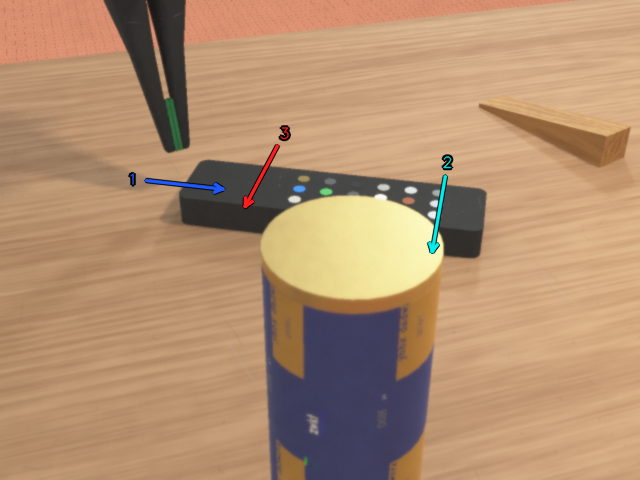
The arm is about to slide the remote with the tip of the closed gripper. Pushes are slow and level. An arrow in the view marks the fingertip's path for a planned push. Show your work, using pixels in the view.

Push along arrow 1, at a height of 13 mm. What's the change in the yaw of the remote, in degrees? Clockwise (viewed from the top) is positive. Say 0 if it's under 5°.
Center of mass: (332, 206)
Path: (146, 180) to (222, 189)
The line of the push goes through the center of mass.
That leaves almost no lever to turn it.
Answer: 0
